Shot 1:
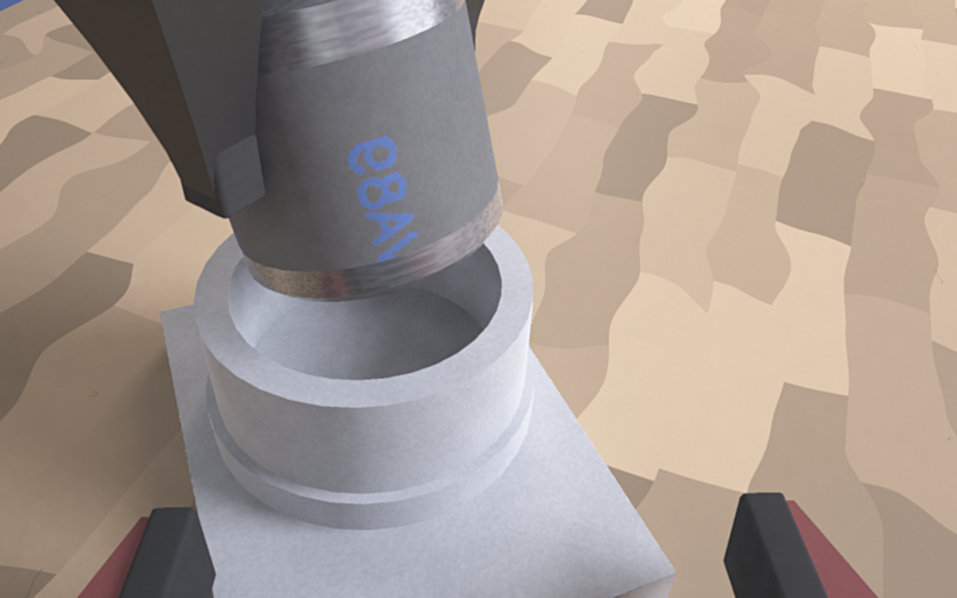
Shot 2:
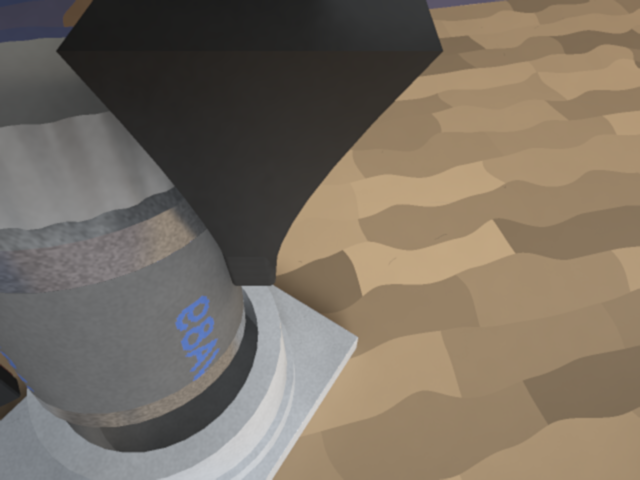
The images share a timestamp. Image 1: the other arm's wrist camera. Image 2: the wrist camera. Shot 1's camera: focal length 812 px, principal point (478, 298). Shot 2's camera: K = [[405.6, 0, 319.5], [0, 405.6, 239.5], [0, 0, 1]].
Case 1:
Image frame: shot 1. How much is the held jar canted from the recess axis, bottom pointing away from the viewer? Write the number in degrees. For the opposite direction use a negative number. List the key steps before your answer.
If it were straight, the held jar would be seen about 53° from end-on
It's seen about 65° from end-on
Its top leans 65 - 53 = 12° away from the viewer, so its bottom points toward the viewer
So: -12
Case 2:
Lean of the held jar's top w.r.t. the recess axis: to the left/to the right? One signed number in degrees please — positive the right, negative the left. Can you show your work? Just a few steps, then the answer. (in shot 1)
Bottom at (378, 237)
30 mm back along its center line: (329, 65)
If it were straight, that would be at (368, 74)
The difference has a component of 38.5 px to the left
At about 6.75 px/mm, that's 38.5 / 6.75 = 5.7 mm
Its top leans asin(5.7 / 30) = 11° that way, so its bottom points to the right
So: -11
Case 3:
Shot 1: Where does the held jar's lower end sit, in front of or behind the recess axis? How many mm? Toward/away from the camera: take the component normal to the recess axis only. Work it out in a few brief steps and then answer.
Shot 1: bottom at (378, 237), recess at (367, 280)
Shot 2: bottom at (146, 335), recess at (159, 342)
Let g be the gap along the axis, d the offset away from shot 1's camera, and s the offset to the right in shot 1
s ≈ 2.4 mm
In shot 1 it looks 7.2 mm out along the axis: 0.77 g + 0.64 d - 0.01 s = 7.2
In shot 2 it looks -1.1 mm across the axis (right is positive): 1.0 d - 0.07 s = -1.1
Solving: g = 10.2 mm, d = -0.9 mm
So: 0.9 mm in front
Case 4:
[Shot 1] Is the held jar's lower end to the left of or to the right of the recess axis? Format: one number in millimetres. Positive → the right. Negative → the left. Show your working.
Bottom at (378, 237), recess at (367, 280)
Gap along the axis ≈ 10.2 mm
Pushed straight in, it lands at (380, 283)
Its miss has a component of 13.6 px to the right
Scale that way ≈ 5.6 px/mm
Offset = 13.6 / 5.6 = 2.4 mm
So: 2.4
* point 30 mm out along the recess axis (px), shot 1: (356, 133)
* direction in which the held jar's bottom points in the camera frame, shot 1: [0.18, 0.84, 0.52]
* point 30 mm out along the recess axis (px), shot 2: (107, 280)
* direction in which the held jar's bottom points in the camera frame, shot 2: [-0.02, 0.79, 0.62]
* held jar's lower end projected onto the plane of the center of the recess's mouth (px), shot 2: (160, 352)
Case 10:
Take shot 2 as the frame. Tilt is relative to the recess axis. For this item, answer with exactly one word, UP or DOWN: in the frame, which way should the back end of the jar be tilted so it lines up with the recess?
DOWN
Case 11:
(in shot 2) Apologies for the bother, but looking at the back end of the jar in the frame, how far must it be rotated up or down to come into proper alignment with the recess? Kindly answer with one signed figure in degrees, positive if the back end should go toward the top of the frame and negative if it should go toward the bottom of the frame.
-16°
